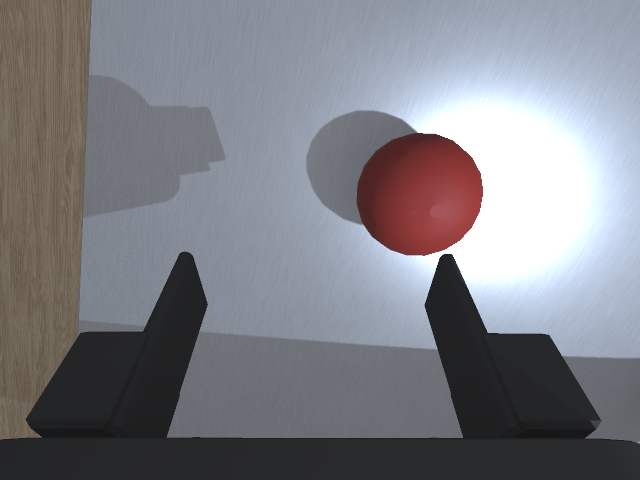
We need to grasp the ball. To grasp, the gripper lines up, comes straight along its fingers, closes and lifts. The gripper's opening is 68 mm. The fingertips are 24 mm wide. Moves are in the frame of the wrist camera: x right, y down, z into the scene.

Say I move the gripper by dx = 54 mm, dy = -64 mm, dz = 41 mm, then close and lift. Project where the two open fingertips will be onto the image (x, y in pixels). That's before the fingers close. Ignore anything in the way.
(365, 114) and (528, 115)

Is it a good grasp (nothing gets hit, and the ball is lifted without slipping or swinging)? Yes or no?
No
